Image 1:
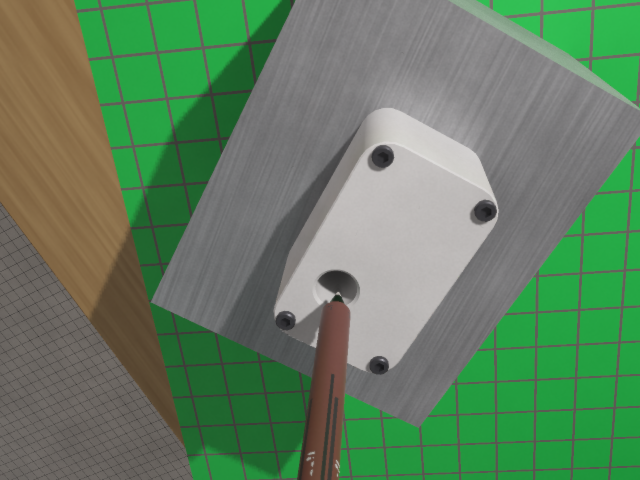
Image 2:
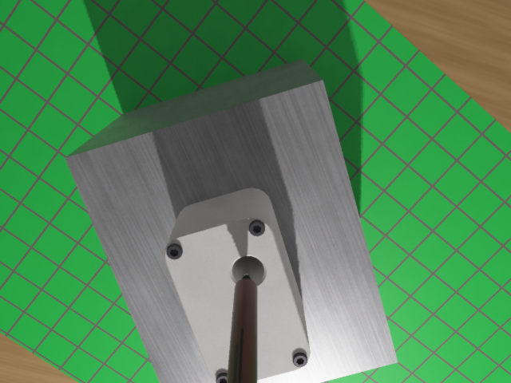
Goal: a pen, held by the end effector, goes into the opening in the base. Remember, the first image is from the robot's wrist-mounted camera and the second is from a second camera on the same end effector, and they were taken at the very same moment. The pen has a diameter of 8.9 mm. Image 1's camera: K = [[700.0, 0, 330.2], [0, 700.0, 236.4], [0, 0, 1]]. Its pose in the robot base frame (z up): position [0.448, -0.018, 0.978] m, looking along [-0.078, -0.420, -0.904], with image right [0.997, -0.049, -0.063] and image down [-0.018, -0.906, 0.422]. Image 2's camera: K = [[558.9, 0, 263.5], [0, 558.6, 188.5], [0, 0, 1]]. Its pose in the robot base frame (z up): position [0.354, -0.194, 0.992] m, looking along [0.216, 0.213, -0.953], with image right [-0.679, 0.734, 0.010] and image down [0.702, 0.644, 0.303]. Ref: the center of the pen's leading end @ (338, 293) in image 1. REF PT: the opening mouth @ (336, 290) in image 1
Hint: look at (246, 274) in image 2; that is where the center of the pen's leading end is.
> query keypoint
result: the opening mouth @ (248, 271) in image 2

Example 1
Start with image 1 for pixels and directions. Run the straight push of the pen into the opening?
Yes. It's lined up and straight, so slide it straight in.

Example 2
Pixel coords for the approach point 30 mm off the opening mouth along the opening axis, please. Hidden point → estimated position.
(330, 343)

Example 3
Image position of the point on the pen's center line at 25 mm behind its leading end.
(333, 336)

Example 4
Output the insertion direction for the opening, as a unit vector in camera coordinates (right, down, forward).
[0.06, -0.42, 0.90]

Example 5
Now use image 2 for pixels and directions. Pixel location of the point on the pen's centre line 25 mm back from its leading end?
(245, 304)

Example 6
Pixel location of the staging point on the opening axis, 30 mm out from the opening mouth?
(246, 308)

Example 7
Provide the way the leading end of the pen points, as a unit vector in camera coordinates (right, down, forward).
[-0.01, -0.30, 0.95]

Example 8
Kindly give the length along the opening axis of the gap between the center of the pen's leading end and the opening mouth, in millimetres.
1.4

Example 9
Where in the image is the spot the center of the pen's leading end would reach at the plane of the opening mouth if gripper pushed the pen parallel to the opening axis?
(246, 272)

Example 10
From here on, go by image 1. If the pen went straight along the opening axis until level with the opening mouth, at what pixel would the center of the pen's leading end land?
(338, 290)
